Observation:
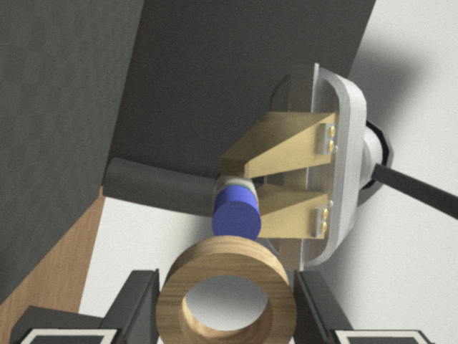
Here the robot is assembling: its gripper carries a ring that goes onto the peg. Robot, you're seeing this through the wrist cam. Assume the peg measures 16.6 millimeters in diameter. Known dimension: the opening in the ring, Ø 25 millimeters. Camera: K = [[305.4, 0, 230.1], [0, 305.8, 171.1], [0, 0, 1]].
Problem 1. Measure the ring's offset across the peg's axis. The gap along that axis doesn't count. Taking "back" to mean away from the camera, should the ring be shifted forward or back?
forward
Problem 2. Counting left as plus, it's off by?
4 mm
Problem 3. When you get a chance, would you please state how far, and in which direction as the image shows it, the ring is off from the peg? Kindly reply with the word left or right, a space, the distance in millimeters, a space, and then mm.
left 4 mm
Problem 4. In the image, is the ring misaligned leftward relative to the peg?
Yes
